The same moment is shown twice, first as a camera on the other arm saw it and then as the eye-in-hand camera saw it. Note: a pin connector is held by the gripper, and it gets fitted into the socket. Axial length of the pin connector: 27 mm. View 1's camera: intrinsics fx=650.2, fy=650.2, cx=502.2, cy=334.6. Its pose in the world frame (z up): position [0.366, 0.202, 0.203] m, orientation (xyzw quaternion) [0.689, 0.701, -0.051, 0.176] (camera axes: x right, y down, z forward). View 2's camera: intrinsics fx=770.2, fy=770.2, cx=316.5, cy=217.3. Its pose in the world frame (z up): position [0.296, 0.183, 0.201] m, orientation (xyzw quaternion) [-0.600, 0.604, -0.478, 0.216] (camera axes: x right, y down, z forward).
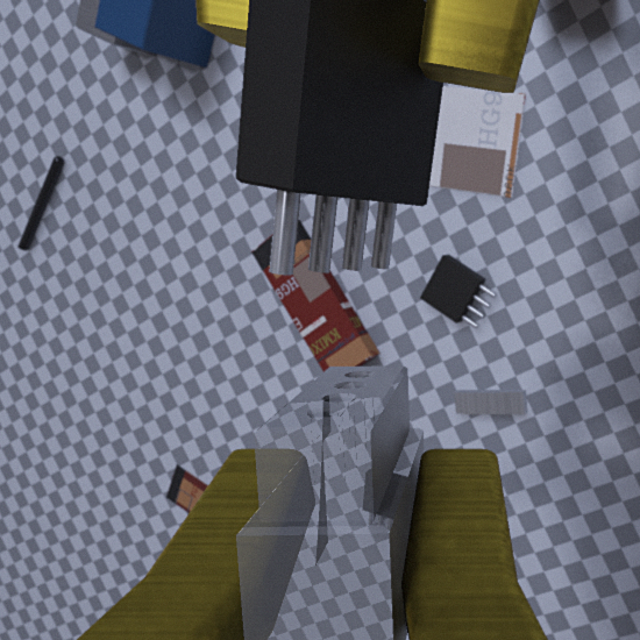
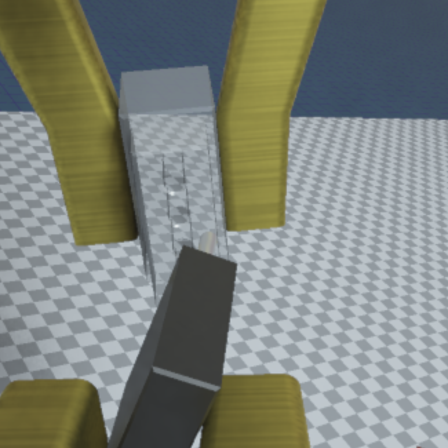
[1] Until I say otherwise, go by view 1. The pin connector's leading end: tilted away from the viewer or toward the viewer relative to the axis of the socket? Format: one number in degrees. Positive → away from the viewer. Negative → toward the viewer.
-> 5
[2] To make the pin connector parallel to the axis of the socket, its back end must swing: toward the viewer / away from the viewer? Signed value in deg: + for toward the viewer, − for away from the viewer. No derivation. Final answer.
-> -5
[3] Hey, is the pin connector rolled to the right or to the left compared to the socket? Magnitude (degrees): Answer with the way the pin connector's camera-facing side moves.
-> Left, 25°
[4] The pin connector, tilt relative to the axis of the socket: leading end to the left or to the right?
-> Left
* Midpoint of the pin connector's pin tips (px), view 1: (335, 269)
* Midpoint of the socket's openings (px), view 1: (344, 391)
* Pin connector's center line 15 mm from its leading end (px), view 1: (353, 113)
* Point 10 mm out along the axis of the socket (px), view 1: (340, 293)
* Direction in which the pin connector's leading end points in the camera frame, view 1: [-0.16, 0.97, 0.20]
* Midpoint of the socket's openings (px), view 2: (180, 232)
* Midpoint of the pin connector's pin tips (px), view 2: (187, 288)
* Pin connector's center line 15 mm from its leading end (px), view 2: (168, 372)
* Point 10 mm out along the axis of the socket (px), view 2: (183, 277)
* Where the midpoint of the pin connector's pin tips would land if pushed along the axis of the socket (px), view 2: (183, 232)
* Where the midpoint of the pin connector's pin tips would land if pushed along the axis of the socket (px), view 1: (341, 391)
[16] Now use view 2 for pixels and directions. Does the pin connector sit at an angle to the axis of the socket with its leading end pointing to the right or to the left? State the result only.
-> Right
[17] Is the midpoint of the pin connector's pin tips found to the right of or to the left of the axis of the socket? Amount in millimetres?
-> Right, 0.3 mm
